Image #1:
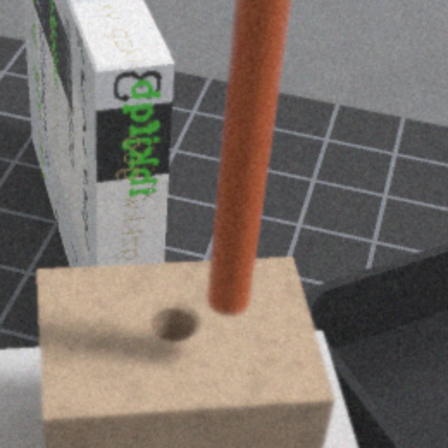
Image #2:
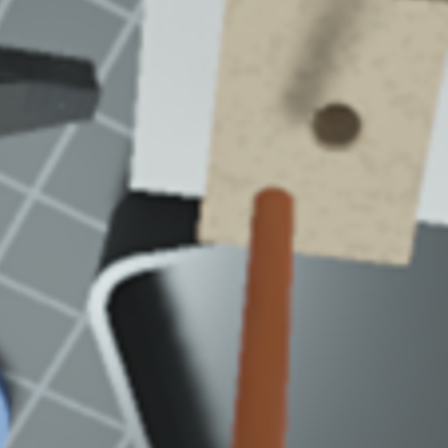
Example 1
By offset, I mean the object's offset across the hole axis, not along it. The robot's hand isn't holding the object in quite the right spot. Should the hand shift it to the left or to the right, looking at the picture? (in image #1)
It should shift it to the left.
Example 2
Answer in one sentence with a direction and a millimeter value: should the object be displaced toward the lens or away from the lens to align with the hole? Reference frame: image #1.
It should be displaced 5.3 mm away from the lens.
